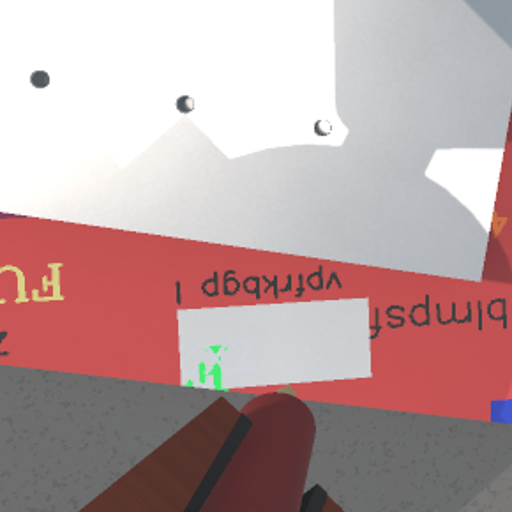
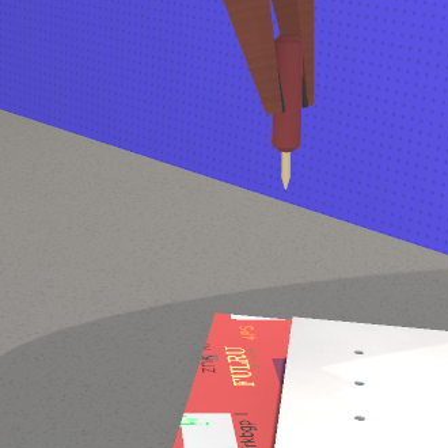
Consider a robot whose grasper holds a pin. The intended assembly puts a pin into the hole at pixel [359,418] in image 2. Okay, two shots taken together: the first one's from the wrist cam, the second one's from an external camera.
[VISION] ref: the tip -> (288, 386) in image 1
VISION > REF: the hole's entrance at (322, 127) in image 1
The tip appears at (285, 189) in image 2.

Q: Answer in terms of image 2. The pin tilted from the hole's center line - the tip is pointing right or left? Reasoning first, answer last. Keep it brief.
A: Tip at (285, 189)
50 mm back along its center line: (288, 43)
If it were straight, that would be at (296, 43)
The difference has a component of 8.9 px left
At about 3.03 px/mm, that's 8.9 / 3.03 = 2.9 mm
Its rear end leans asin(2.9 / 50) = 3° that way, so its tip points right
Answer: right

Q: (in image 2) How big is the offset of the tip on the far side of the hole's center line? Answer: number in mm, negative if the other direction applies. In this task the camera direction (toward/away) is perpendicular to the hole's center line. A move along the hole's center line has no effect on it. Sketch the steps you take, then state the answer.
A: Tip at (285, 189), hole at (359, 418)
Gap along the axis ≈ 87.2 mm
Pushed straight in, it lands at (267, 418)
Its miss has a component of 9.1 px closer to the camera
Scale that way ≈ 1.25 px/mm
Offset = 9.1 / 1.25 = 7.3 mm
Answer: -7.3
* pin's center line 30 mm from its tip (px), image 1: (257, 482)
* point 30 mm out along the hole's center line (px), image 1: (312, 131)
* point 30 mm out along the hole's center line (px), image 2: (367, 343)
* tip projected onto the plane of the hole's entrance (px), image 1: (328, 276)

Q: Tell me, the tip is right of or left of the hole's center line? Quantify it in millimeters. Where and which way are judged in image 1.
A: right, 0.8 mm

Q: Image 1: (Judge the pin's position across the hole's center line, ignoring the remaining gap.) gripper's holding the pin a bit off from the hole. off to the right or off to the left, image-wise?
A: to the right

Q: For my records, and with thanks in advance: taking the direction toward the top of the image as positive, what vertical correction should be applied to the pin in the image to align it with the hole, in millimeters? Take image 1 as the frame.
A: +34.5 mm
